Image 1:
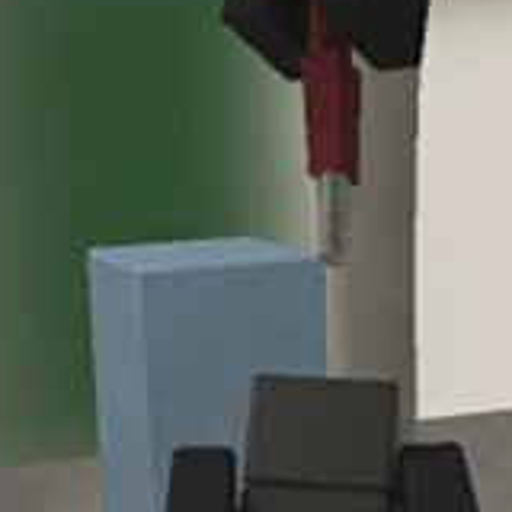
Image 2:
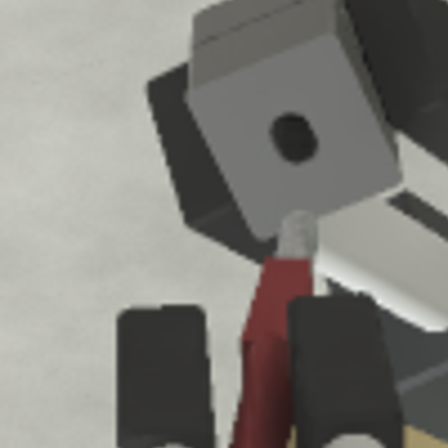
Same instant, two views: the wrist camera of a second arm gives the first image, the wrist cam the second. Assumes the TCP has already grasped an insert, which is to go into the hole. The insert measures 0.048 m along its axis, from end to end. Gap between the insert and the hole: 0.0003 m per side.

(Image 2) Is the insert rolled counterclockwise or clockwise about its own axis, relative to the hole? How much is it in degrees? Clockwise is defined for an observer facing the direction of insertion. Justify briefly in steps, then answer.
Across its leading end, its midline runs from [282, 232] to [318, 232]
Matched to the hole, that would run from [284, 238] to [316, 226]
So it's rolled about 21° clockwise
So: clockwise, 21°

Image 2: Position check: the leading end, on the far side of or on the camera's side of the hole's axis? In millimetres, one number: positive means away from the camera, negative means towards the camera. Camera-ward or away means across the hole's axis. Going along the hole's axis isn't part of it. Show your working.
Image 2: leading end at [300, 232], hole at [294, 138]
Image 1: leading end at [335, 260], hole at [332, 400]
Let g be the gap along the axis, d the offset away from image 2's camera, and s the offset to the right in image 2
s ≈ 0.2 mm
In image 2 it looks 8.8 mm out along the axis: 0.4 g + 0.92 d = 8.8
In image 1 it looks 16.5 mm out along the axis: 0.96 g + 0.24 d + 0.13 s = 16.5
Solving: g = 16.6 mm, d = 2.4 mm
So: 2.4

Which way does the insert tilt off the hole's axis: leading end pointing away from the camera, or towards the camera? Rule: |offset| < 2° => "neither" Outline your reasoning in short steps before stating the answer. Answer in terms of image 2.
Leading end at [300, 232]
30 mm back along its center line: [269, 396]
If it were straight, that would be at [307, 394]
The difference has a component of 1.4 px away from the camera
At about 10.79 px/mm, that's 1.4 / 10.79 = 0.1 mm
Its back end leans asin(0.1 / 30) = 0° that way
So: neither

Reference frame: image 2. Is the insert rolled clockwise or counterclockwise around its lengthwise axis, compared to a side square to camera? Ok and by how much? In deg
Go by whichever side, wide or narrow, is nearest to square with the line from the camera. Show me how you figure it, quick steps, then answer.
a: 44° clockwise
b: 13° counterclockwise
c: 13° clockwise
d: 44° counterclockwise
Across its leading end, its midline runs from [282, 232] to [318, 232]
Square to the camera, that would run from [283, 229] to [318, 236]
So it's rolled about 13° counterclockwise
So: b

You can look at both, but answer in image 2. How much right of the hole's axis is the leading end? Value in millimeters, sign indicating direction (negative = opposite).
0.2
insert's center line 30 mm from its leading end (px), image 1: [331, 46]
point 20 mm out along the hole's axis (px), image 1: [345, 241]
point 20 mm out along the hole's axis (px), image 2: [298, 225]
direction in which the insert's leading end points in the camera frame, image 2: [0.17, -0.35, 0.92]
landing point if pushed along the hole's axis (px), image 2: [297, 161]
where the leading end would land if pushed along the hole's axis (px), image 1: [324, 394]
